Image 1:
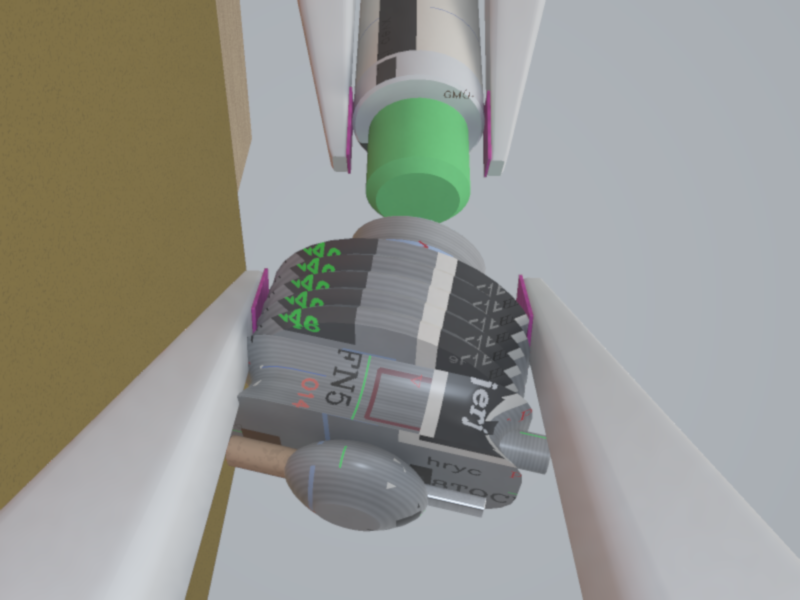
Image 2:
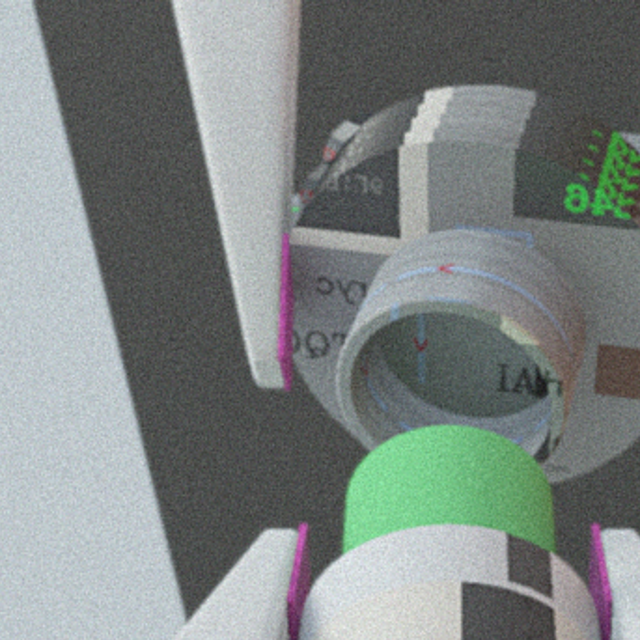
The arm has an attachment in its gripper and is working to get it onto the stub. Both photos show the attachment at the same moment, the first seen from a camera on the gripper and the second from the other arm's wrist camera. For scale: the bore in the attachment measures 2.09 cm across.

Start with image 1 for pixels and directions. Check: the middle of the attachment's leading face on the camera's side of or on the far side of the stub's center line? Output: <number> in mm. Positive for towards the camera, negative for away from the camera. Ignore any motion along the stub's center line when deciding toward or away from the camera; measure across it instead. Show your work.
Image 1: leading end at (417, 260), stub at (417, 201)
Image 2: leading end at (449, 399), stub at (449, 493)
Let g be the gap along the axis, d the offset away from image 1's camera, and s the offset to the right in image 1
s ≈ 0.0 mm
In image 1 it looks 10.1 mm out along the axis: 0.76 g + 0.64 d = 10.1
In image 2 it looks 9.4 mm out along the axis: 0.65 g - 0.76 d + 0.03 s = 9.4
Solving: g = 13.8 mm, d = -0.6 mm
Answer: 0.6
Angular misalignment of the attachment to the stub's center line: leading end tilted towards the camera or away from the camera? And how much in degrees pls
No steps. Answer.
0°
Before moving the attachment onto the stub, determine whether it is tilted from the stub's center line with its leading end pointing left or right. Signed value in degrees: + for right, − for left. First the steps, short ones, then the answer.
Leading end at (417, 260)
30 mm back along its center line: (375, 413)
If it were straight, that would be at (416, 417)
The difference has a component of 40.8 px left
At about 6.49 px/mm, that's 40.8 / 6.49 = 6.3 mm
Its tail end leans asin(6.3 / 30) = 12° that way, so its leading end points right
Answer: 12
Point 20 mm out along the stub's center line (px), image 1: (417, 291)
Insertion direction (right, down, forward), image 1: [0.02, -0.83, 0.55]
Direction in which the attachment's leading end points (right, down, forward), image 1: [0.23, -0.81, 0.54]
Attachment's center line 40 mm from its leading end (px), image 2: (519, 204)
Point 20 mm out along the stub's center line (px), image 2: (449, 369)
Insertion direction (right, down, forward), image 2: [0.00, 0.68, -0.74]
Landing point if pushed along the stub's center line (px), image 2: (449, 487)
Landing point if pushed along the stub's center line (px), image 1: (417, 198)
